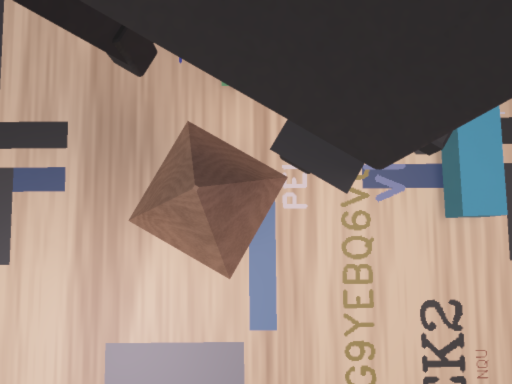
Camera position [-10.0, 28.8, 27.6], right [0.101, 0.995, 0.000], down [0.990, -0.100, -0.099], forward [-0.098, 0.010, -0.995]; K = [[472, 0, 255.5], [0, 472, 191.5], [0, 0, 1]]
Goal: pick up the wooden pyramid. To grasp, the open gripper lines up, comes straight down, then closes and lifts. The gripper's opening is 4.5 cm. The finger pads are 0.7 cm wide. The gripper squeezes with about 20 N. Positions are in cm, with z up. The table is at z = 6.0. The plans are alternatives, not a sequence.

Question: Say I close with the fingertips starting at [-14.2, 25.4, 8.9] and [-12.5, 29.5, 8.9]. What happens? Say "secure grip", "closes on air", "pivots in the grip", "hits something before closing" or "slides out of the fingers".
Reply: slides out of the fingers

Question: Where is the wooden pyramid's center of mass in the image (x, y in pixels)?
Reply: [205, 196]

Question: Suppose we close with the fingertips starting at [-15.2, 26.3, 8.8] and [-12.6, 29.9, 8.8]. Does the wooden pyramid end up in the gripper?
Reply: No.
